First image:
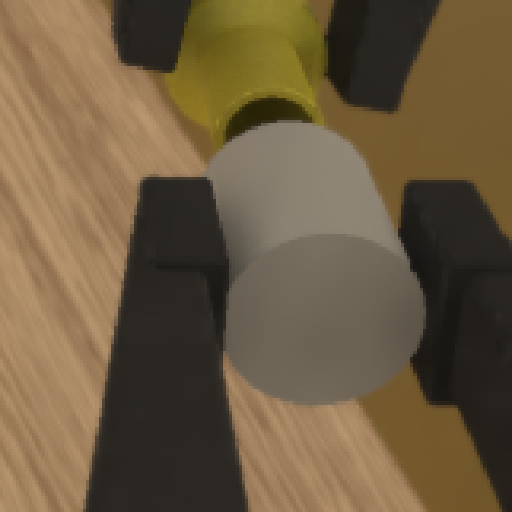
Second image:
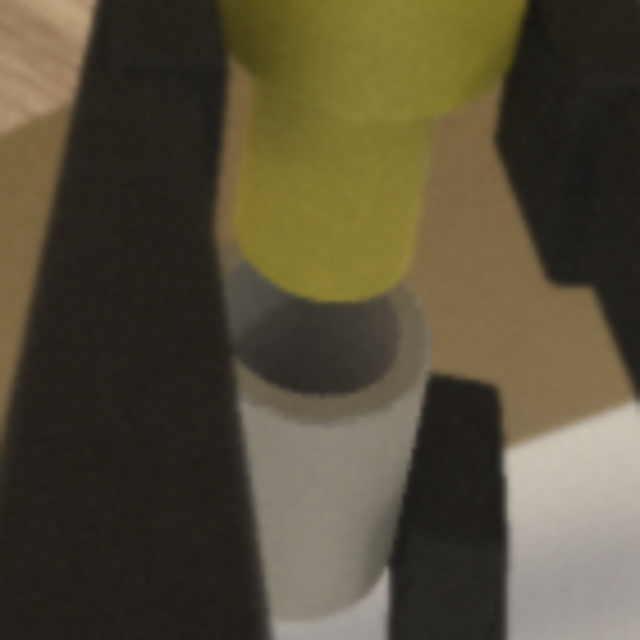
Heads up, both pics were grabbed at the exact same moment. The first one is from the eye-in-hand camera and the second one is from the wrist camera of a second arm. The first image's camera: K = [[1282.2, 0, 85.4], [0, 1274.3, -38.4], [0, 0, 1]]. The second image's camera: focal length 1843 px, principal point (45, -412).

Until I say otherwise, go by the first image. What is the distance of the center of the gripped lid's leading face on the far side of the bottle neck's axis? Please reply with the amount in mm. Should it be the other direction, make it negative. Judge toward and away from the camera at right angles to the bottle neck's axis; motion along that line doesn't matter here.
+2

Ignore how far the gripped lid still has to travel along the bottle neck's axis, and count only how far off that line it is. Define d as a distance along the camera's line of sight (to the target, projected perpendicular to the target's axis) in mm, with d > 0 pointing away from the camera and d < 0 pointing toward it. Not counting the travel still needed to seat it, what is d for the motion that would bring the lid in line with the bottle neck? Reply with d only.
-2

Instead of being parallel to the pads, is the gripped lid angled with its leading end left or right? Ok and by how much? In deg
0 deg
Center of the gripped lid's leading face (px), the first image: (283, 198)
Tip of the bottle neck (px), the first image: (270, 138)
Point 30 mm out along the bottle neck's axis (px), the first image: (320, 294)
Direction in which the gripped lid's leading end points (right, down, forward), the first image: [-0.02, -0.35, 0.94]
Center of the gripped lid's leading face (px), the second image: (308, 319)
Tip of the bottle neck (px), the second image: (322, 235)
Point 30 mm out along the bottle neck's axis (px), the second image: (277, 516)
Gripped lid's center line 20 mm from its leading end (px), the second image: (279, 500)
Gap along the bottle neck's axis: 10 mm
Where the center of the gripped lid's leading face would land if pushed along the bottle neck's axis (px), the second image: (324, 218)
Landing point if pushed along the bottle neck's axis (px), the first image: (269, 151)

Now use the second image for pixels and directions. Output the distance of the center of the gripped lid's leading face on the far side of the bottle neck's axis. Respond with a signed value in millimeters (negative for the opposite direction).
+2
